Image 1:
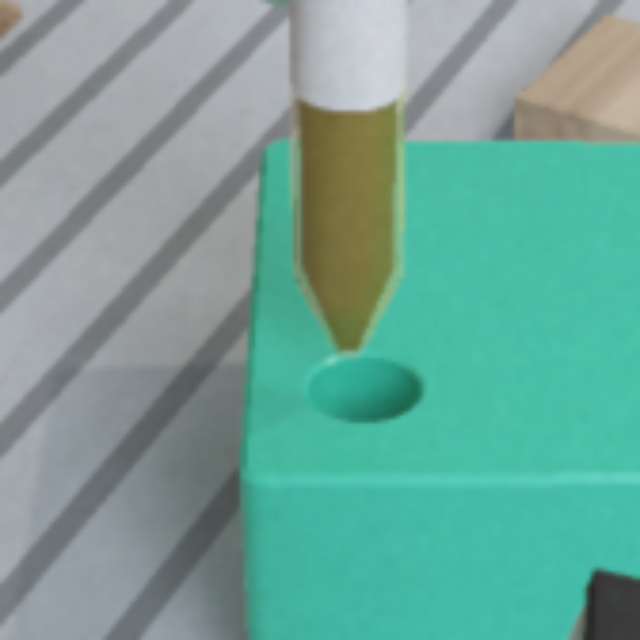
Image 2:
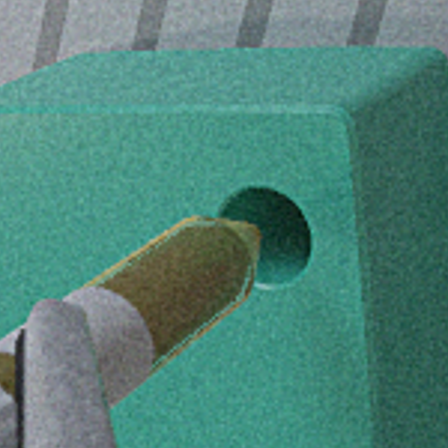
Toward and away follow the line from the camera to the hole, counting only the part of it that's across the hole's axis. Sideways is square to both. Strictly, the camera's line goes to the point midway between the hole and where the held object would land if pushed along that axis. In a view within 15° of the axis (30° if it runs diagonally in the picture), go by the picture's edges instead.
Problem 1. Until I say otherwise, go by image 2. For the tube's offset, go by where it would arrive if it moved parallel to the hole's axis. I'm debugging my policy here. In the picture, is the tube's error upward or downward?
Upward
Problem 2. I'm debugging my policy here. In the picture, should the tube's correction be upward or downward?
Downward
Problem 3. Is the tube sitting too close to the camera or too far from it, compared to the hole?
Too close
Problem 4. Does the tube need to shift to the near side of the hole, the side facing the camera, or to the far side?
far
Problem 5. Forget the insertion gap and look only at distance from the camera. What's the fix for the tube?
Move it away from the camera.
